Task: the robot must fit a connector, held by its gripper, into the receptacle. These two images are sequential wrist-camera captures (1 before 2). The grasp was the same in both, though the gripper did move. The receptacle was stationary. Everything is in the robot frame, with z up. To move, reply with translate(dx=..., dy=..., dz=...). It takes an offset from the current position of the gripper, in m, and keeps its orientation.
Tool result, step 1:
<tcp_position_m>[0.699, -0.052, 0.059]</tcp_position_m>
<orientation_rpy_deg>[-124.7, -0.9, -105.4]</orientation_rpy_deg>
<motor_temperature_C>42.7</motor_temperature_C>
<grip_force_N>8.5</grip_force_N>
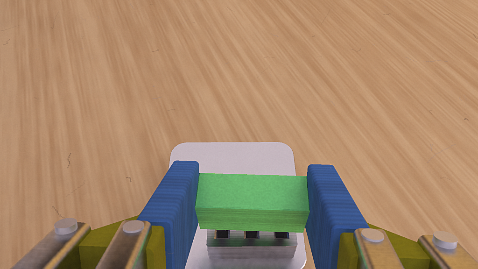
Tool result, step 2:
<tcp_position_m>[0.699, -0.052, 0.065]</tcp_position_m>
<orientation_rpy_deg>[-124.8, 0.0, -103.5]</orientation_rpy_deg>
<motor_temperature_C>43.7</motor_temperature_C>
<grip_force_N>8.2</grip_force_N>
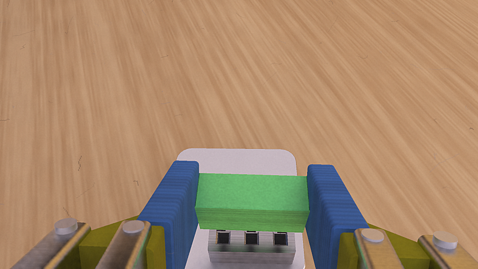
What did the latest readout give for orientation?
[-124.8, 0.0, -103.5]
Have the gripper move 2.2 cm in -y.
translate(dx=0.000, dy=-0.022, dz=0.000)
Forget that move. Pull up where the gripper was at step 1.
[0.699, -0.052, 0.059]
